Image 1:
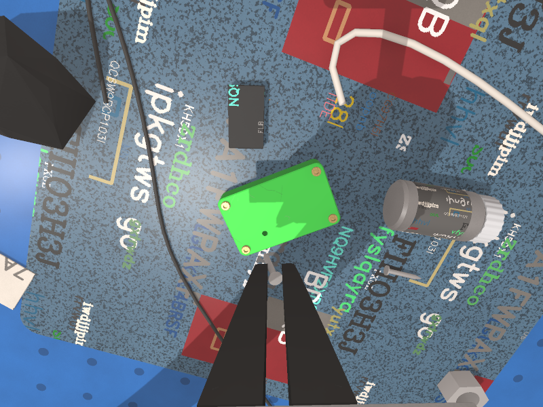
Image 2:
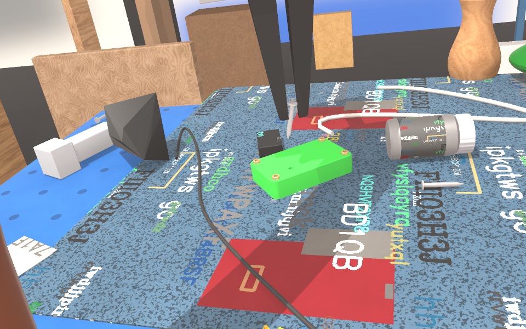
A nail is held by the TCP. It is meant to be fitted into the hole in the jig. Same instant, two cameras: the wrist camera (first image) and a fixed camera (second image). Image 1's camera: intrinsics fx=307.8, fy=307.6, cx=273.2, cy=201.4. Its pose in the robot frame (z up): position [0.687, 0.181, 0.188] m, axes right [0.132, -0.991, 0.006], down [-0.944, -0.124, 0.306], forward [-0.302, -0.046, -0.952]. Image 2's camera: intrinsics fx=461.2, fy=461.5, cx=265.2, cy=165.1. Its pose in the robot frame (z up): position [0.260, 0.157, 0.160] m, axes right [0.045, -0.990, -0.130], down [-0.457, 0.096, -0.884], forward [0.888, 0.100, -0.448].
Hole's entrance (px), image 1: (264,233)
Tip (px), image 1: (264,253)
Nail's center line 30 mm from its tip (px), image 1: (275,278)
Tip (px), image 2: (287,138)
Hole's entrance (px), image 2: (290,168)
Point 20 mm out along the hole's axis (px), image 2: (288,146)
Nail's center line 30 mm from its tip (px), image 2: (292,103)
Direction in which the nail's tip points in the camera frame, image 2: [-0.10, 0.89, 0.45]
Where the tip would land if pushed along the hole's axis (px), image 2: (291,169)
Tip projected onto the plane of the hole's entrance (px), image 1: (265,235)
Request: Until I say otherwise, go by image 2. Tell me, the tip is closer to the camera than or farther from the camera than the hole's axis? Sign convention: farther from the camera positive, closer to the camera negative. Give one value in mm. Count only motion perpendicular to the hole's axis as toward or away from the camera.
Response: -1.6
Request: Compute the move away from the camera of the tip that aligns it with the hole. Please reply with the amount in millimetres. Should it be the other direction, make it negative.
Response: 1.6
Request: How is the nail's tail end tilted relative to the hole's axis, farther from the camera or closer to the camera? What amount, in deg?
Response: 0°
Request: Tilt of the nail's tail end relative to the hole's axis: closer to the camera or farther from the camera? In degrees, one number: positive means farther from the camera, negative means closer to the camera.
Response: 0
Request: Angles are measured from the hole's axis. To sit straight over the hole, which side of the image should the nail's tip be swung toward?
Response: Right
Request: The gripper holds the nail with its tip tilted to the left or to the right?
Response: The tip is tilted to the left.
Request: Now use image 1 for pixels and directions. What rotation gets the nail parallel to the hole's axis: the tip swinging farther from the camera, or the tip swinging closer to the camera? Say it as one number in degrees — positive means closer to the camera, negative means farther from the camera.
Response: 0
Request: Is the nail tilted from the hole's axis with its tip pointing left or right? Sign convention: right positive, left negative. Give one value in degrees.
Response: -13
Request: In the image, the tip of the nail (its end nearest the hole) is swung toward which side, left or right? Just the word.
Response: left
